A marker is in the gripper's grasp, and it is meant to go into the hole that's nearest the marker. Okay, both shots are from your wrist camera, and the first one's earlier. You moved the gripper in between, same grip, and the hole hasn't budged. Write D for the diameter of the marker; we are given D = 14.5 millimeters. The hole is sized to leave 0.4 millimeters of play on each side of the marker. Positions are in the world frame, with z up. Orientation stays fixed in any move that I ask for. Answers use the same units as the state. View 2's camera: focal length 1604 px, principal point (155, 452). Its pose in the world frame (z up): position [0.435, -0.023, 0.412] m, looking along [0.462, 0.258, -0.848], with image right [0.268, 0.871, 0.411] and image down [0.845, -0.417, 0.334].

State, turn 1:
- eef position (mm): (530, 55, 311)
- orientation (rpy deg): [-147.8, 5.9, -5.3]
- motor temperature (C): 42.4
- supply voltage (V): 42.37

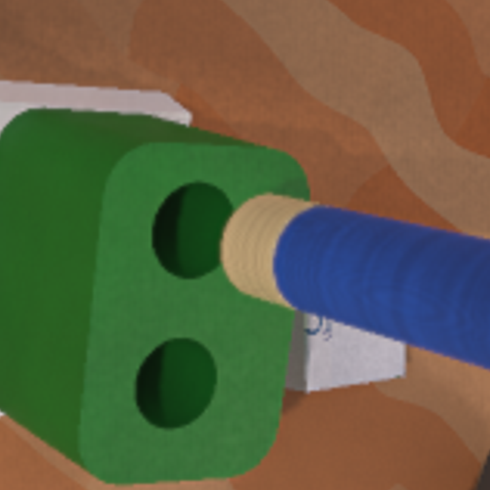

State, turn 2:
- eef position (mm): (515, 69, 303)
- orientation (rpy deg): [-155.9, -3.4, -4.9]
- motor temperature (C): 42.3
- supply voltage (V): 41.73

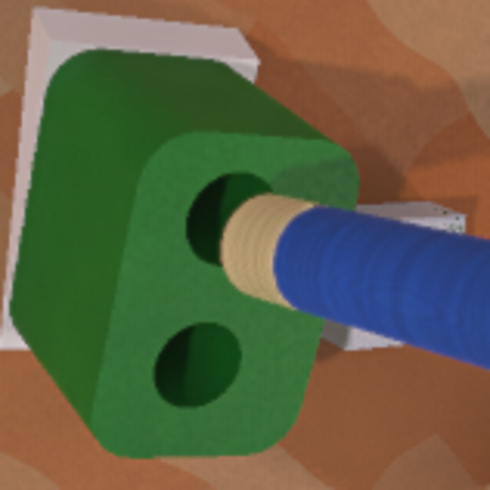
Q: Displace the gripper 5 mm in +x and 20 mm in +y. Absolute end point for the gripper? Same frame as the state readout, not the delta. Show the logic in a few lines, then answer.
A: Now at (515, 69, 303)
Move by (5, 20, 0)
x: 515 + 5 = 520
y: 69 + 20 = 89
z: 303 + 0 = 303
Final answer: (520, 89, 303)

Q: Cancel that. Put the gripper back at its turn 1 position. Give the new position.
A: (530, 55, 311)
